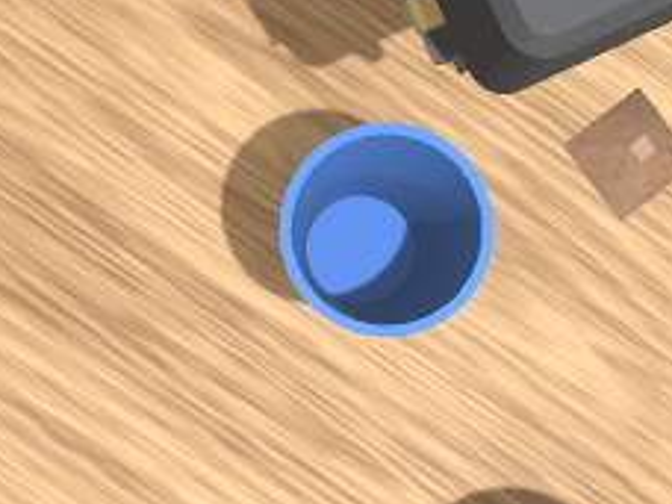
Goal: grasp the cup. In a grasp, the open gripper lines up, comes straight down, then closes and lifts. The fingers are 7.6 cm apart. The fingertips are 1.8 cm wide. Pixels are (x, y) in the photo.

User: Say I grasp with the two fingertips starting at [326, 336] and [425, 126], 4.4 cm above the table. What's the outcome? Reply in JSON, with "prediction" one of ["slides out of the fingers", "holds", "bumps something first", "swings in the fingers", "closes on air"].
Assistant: {"prediction": "holds"}
